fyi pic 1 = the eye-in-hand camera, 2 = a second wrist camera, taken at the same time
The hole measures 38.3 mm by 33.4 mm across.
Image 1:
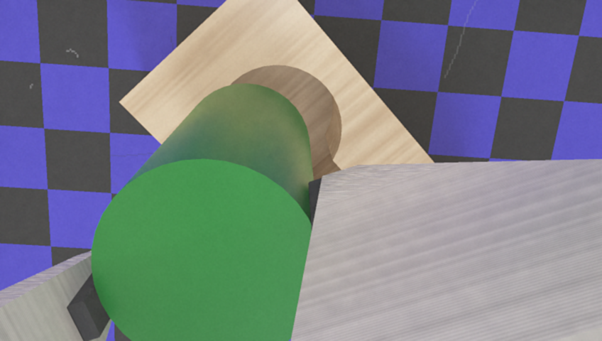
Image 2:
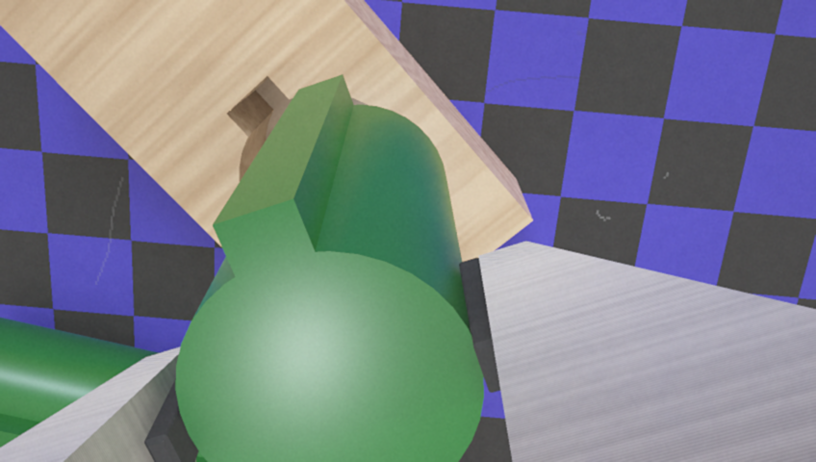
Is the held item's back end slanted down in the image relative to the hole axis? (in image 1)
no
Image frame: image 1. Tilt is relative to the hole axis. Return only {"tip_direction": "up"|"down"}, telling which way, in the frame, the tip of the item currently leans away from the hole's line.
{"tip_direction": "down"}
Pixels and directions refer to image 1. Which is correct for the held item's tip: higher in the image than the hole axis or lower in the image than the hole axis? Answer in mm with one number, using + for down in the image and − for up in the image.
1.4
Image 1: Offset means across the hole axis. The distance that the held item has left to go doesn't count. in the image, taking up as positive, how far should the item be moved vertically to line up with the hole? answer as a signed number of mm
+1.4 mm
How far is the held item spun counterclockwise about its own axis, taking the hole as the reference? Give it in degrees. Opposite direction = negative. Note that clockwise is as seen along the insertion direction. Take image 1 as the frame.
-23
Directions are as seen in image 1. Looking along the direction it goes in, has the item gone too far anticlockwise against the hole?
No
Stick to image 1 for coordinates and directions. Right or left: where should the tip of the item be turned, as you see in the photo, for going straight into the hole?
left
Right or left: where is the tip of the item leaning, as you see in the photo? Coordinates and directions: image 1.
right
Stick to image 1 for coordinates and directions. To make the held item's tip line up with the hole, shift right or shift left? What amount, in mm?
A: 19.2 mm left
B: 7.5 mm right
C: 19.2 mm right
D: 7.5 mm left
B
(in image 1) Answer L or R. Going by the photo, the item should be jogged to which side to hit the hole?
R
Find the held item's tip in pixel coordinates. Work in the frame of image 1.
(246, 146)
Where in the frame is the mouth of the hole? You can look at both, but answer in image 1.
(277, 129)
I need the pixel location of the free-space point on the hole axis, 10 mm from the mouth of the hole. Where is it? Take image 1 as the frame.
(277, 140)
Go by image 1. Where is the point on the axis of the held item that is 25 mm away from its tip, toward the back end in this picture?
(236, 178)
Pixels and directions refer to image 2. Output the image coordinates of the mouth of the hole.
(326, 180)
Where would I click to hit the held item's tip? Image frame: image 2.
(360, 189)
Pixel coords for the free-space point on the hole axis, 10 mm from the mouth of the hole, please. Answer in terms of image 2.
(319, 195)
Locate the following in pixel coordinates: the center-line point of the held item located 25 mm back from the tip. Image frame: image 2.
(352, 242)
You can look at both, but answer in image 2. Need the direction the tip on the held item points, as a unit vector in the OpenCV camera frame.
[0.00, -0.35, 0.94]
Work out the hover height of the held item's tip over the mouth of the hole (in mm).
10.7
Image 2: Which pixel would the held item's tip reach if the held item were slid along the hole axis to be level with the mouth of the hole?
(365, 173)
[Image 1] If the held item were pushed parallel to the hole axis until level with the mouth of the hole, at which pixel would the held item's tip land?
(248, 135)
